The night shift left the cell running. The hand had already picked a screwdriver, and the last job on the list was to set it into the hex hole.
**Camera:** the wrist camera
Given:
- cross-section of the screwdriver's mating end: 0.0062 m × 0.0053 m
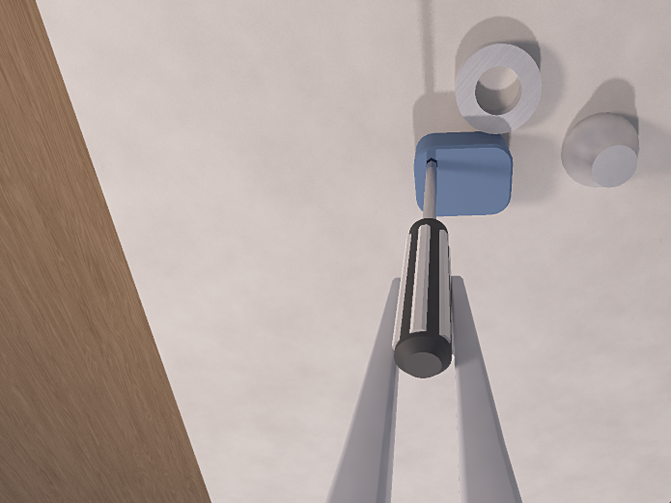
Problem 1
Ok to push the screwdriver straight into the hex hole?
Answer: Yes. It's lined up and straight, so push it straight in.
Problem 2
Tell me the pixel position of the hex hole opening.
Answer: (432,163)
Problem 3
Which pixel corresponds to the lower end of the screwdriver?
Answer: (431,165)
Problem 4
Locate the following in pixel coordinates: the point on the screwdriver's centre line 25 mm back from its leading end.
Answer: (431,183)
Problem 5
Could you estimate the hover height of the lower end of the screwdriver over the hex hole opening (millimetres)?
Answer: 2.1
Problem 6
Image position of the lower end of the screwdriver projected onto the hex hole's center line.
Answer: (431,165)
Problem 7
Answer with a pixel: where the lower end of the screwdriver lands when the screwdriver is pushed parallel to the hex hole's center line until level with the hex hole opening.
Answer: (431,164)
